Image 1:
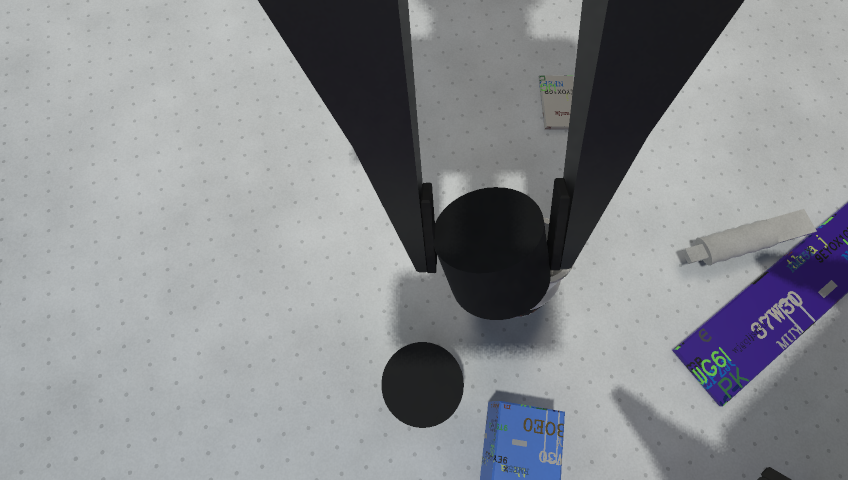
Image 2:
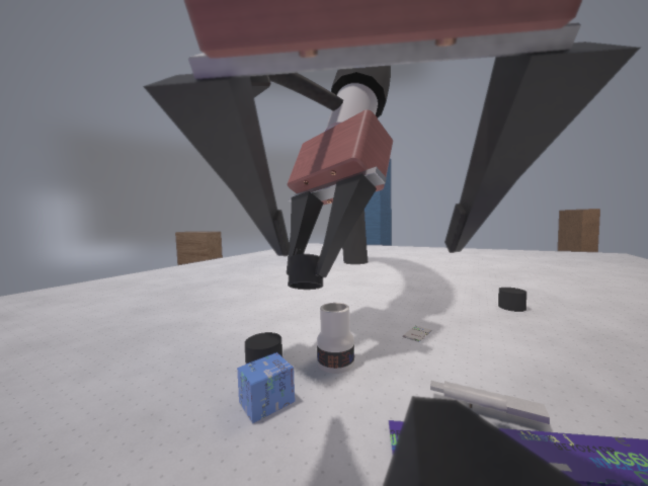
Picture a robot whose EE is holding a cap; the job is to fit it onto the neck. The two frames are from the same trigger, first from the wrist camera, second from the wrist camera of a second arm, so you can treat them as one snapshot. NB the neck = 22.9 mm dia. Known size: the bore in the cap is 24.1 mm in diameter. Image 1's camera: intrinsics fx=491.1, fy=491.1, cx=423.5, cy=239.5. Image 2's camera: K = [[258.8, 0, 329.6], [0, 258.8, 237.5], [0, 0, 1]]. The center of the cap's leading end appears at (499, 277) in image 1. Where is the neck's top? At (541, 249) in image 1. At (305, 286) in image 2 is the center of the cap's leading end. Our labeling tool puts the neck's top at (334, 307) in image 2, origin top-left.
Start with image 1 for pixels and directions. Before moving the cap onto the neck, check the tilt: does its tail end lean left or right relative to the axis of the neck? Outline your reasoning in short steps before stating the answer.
Bottom at (499, 277)
20 mm back along its center line: (487, 231)
If it were straight, that would be at (515, 256)
The difference has a component of 24.6 px left
At about 4.04 px/mm, that's 24.6 / 4.04 = 6.1 mm
Its tail end leans asin(6.1 / 20) = 18° that way, so its bottom points right
Answer: left

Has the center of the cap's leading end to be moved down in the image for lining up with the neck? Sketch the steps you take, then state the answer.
Bottom at (499, 277), neck at (541, 249)
Gap along the axis ≈ 16.5 mm
Pushed straight on, it lands at (489, 290)
Its miss has a component of 41.7 px down in the image
Scale that way ≈ 3.06 px/mm
Offset = 41.7 / 3.06 = 13.6 mm
Answer: no

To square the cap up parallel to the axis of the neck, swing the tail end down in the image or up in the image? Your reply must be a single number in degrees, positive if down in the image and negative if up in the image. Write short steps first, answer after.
Bottom at (499, 277)
20 mm back along its center line: (487, 231)
If it were straight, that would be at (515, 256)
The difference has a component of 27.6 px up in the image
At about 3.87 px/mm, that's 27.6 / 3.87 = 7.1 mm
Its tail end leans asin(7.1 / 20) = 21° that way, so its bottom points down in the image
Answer: 21

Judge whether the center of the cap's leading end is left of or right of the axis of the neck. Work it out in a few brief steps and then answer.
Bottom at (499, 277), neck at (541, 249)
Gap along the axis ≈ 16.5 mm
Pushed straight on, it lands at (489, 290)
Its miss has a component of 54.1 px left
Scale that way ≈ 3.13 px/mm
Offset = 54.1 / 3.13 = 17.3 mm
Answer: left
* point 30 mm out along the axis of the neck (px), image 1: (571, 214)
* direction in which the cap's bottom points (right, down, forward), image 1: [0.26, 0.63, 0.73]
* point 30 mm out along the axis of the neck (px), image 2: (333, 268)
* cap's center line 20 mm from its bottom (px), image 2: (306, 261)
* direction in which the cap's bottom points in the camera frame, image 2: [0.00, 0.92, -0.40]
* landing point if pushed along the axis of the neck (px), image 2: (306, 306)

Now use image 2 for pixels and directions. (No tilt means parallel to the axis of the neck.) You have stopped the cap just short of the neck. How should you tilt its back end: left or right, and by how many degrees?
Left, 2°

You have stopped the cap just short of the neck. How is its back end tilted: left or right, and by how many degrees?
Right, 2°
